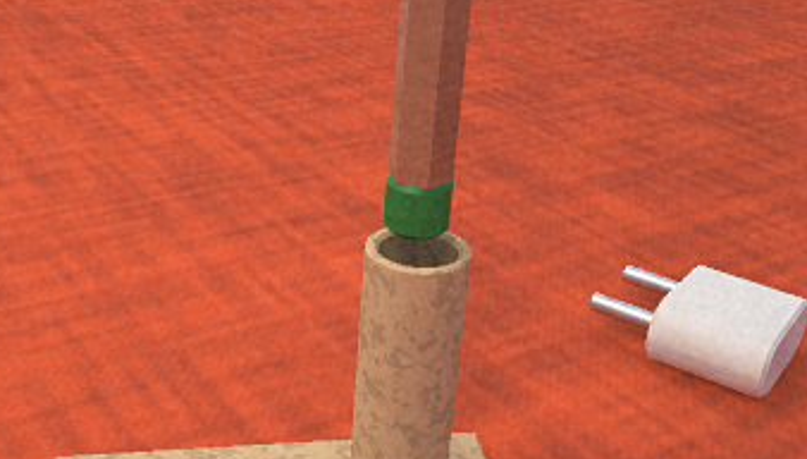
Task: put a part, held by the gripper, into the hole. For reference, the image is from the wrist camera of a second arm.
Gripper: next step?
It's lined up and straight, so push it straight in.
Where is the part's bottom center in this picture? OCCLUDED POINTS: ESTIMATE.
[415, 228]
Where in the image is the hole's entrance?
[418, 246]
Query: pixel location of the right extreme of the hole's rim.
[458, 250]
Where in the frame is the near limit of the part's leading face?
[414, 240]
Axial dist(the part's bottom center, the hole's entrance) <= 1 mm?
No
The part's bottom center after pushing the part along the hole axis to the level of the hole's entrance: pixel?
[414, 244]
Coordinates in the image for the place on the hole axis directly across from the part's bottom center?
[420, 230]
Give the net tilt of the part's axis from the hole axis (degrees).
0°
